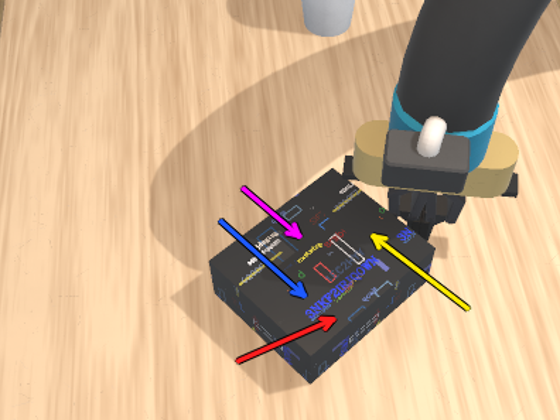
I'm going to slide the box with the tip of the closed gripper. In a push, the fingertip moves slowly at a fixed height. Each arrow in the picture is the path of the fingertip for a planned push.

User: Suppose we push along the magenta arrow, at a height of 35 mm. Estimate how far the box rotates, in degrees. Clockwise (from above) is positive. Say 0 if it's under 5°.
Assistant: 0
